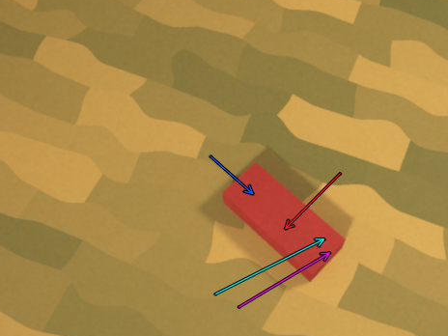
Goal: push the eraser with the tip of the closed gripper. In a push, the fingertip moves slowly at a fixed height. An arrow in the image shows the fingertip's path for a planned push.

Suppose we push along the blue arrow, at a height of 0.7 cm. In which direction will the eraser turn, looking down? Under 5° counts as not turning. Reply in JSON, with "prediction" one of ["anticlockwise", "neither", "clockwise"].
{"prediction": "neither"}
